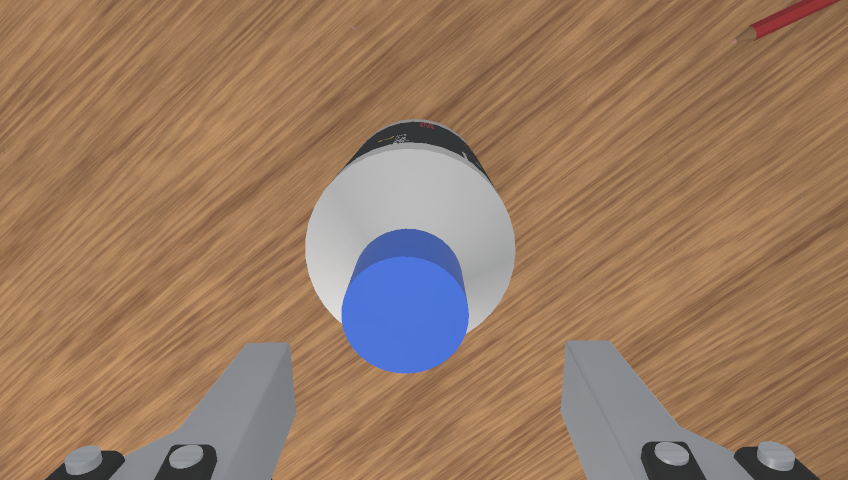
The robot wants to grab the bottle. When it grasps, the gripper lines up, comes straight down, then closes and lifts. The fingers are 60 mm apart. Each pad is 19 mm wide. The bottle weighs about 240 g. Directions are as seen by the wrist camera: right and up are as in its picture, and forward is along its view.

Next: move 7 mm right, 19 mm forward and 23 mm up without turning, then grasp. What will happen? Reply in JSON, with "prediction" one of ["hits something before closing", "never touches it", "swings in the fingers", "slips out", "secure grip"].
{"prediction": "secure grip"}
